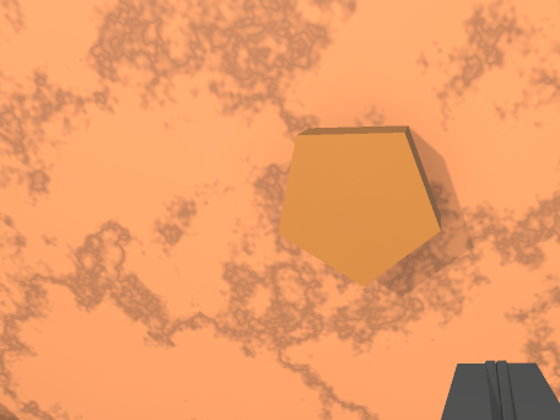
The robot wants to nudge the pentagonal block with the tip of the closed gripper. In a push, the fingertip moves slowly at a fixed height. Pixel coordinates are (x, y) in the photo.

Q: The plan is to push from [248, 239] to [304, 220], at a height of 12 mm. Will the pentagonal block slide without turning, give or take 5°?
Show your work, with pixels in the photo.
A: In the photo, it goes mostly right.
The center of mass is at [360, 200].
The push's line passes through the center of mass.
Pushing right, through the center of mass, slides it with almost no turn.
Answer: Yes
